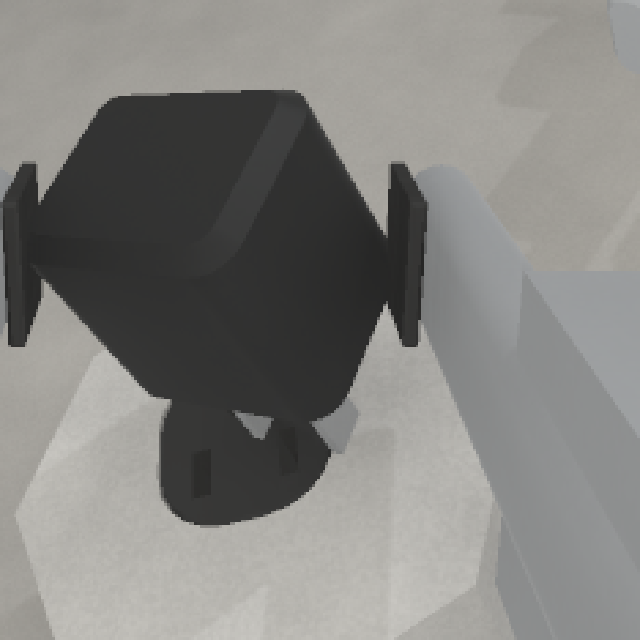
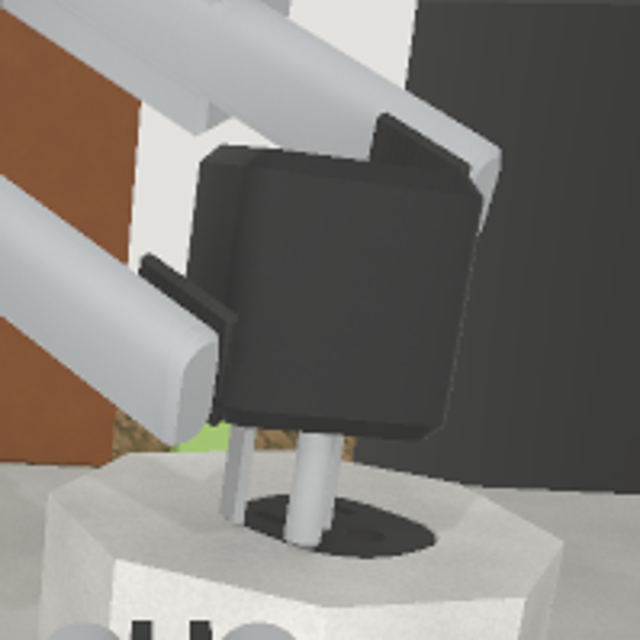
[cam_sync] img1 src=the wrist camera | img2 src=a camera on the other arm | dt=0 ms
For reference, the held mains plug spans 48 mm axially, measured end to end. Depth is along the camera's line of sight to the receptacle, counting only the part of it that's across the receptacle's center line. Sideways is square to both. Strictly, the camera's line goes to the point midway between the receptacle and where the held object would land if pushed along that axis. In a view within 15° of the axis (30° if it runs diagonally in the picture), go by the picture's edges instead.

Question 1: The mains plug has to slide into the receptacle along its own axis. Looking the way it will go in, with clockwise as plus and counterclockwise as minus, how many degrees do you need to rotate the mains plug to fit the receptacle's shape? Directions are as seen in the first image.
-29°

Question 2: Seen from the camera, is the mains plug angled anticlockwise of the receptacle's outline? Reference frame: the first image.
No

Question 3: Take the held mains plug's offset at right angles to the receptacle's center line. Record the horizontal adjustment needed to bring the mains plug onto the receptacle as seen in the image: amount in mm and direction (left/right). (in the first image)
12 mm left

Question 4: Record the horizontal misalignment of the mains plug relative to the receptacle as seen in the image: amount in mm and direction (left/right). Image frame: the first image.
12 mm right

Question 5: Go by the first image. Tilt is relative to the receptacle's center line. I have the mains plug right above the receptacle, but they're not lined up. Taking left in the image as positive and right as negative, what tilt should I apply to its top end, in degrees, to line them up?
-5°

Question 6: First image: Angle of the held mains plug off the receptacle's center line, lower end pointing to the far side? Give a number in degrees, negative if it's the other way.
0

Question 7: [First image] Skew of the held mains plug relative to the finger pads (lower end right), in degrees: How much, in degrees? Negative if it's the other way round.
27
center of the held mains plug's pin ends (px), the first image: (321, 394)
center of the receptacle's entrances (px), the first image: (242, 431)
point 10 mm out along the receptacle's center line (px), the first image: (215, 389)
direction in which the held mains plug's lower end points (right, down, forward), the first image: [0.46, 0.65, 0.60]
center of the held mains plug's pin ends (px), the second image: (286, 532)
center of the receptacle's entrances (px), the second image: (332, 523)
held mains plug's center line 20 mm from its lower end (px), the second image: (308, 384)
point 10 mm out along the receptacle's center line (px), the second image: (342, 454)
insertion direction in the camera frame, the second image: [-0.09, 0.93, 0.36]
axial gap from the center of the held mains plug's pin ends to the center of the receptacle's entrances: 1 mm
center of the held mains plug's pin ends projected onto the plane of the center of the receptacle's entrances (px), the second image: (285, 540)
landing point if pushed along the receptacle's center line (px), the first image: (323, 399)

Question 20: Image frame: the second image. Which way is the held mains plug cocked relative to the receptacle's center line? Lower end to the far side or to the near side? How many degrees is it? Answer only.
5° to the near side
